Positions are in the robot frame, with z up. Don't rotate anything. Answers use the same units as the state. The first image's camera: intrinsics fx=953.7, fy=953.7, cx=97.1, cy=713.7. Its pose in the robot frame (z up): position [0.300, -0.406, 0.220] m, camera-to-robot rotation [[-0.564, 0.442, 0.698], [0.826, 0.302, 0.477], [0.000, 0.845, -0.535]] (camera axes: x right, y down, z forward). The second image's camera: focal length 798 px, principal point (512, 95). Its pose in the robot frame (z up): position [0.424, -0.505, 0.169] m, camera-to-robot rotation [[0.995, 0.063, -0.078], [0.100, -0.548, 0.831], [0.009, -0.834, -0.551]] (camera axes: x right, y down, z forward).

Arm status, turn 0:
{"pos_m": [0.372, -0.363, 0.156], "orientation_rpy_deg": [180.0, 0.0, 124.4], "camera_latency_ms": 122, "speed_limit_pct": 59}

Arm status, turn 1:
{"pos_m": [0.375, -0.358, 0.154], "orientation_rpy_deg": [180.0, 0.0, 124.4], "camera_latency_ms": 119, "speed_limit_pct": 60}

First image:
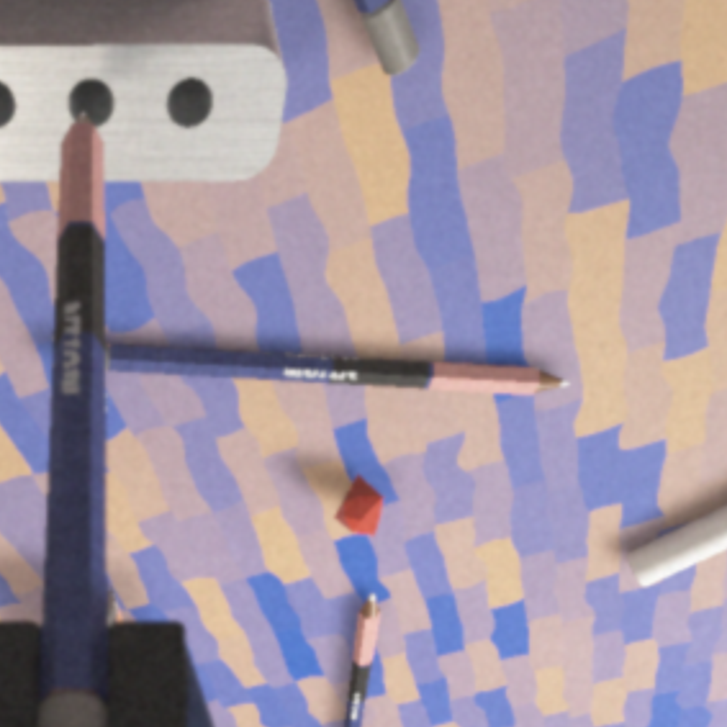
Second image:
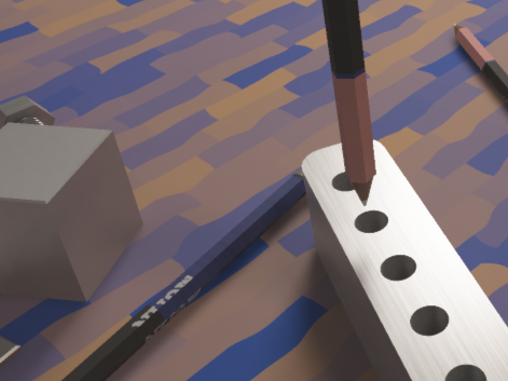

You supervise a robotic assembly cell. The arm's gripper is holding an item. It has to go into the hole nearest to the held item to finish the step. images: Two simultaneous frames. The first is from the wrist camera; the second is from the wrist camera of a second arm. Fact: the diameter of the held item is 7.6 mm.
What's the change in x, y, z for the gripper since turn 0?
[0.003, 0.005, -0.002]
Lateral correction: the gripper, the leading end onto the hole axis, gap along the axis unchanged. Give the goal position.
[0.376, -0.356, 0.154]
